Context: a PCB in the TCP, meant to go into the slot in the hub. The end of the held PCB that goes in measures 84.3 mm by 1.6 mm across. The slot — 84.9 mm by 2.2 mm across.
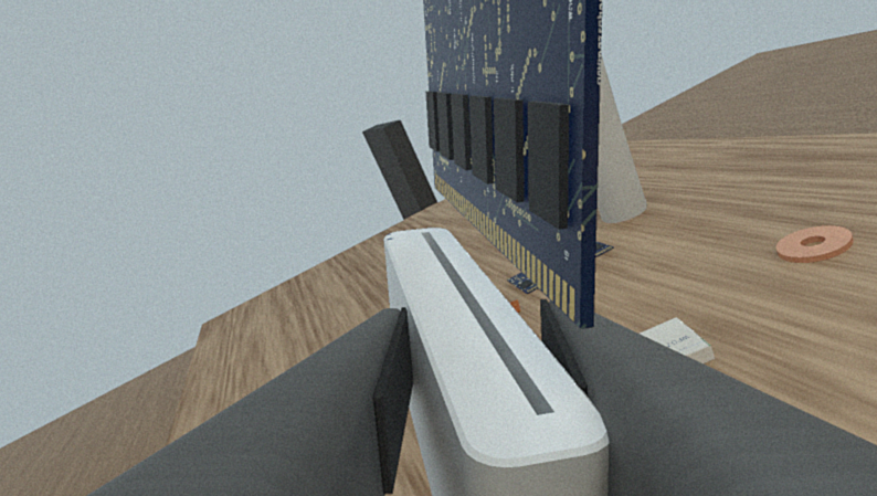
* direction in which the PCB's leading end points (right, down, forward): [0.05, 0.95, 0.31]
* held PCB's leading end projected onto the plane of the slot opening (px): x=485, y=293
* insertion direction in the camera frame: [0.05, 0.95, 0.31]
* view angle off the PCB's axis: 75°
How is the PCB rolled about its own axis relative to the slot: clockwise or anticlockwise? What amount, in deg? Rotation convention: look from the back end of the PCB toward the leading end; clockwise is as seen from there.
0°
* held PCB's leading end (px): x=482, y=231
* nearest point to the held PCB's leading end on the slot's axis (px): x=459, y=228
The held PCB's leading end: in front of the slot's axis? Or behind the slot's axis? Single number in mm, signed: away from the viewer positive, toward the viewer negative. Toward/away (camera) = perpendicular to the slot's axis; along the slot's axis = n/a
-3
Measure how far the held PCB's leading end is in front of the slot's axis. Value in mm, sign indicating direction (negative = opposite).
3
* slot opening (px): x=462, y=289
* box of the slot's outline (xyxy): [421, 233, 550, 408]
